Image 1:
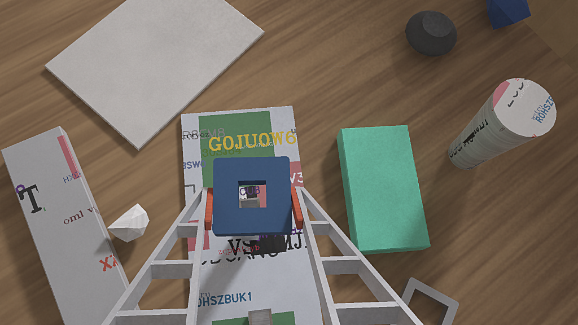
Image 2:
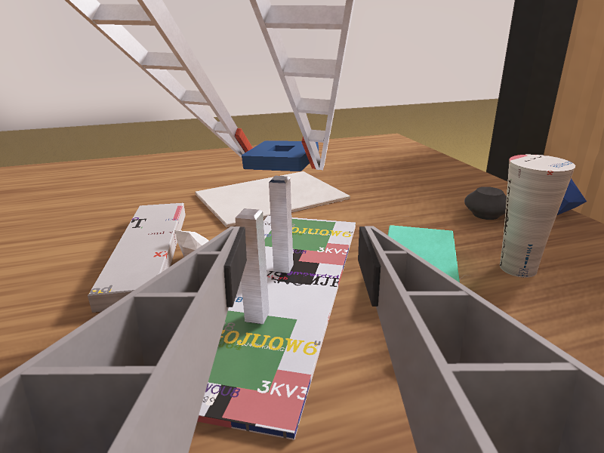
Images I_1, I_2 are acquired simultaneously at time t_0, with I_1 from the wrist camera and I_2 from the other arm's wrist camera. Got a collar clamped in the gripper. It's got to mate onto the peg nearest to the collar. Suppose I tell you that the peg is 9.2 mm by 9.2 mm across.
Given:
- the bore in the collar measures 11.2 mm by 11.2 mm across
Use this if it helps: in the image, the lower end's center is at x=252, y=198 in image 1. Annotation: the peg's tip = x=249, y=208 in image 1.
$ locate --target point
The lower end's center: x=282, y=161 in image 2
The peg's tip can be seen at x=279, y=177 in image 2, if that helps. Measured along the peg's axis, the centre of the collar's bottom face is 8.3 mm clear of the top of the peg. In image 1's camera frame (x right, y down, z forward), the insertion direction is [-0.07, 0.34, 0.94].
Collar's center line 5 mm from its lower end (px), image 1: x=252, y=195
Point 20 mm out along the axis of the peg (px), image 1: x=249, y=195
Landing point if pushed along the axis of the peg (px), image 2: x=283, y=176
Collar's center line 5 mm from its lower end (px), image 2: x=281, y=152
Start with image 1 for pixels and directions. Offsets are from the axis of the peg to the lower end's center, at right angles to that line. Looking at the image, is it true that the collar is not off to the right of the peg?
No
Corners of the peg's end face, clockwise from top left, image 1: x=240, y=201, x=257, y=199, x=258, y=215, x=242, y=216
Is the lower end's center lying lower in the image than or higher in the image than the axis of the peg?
Higher
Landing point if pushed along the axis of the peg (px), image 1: x=252, y=203
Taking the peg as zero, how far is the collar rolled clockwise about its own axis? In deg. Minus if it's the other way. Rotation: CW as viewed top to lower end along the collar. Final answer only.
4.8
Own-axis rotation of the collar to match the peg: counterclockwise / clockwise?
Counterclockwise
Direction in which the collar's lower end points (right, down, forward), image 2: [0.06, 0.91, 0.41]
